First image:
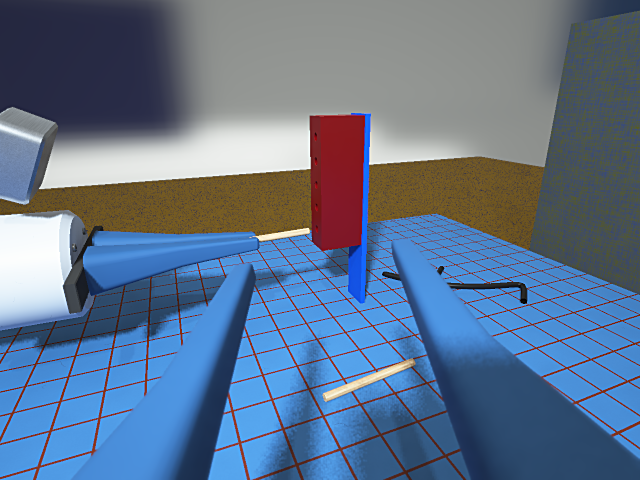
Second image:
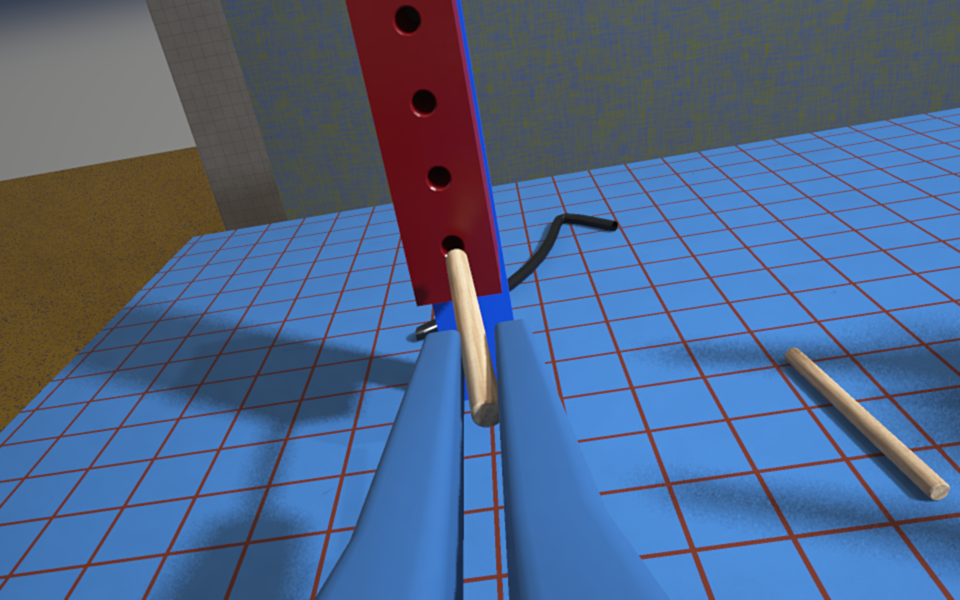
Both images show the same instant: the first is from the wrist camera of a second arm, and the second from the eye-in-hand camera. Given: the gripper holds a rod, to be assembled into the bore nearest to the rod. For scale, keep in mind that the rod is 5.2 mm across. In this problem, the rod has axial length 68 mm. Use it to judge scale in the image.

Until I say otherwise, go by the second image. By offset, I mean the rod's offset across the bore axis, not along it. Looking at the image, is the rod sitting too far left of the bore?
No

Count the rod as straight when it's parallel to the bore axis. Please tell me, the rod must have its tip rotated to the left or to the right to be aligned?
To the right.

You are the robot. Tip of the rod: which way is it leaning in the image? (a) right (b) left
b

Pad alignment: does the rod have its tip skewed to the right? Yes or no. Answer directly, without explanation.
no

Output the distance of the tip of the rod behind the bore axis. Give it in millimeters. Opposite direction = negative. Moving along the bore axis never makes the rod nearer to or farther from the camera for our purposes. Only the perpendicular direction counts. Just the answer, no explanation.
0.2

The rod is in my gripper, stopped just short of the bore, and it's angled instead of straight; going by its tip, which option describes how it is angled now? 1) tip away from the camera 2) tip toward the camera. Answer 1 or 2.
1

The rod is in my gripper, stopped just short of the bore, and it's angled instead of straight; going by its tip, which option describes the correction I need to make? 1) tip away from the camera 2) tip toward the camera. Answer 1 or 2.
2
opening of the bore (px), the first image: (316, 229)
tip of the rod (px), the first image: (308, 231)
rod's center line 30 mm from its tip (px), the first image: (273, 236)
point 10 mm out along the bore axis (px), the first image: (305, 230)
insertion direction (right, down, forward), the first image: [0.93, -0.13, 0.35]
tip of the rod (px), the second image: (456, 258)
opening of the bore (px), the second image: (452, 246)
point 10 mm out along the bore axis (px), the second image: (451, 262)
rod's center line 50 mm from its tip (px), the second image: (476, 359)
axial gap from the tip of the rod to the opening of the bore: 7.4 mm
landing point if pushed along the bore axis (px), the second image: (456, 247)
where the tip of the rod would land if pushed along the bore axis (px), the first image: (317, 230)

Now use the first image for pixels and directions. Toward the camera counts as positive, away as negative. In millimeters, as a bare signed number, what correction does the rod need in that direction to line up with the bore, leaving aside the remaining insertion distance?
-0.9

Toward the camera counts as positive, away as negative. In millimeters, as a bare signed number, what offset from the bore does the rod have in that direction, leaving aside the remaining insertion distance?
0.9
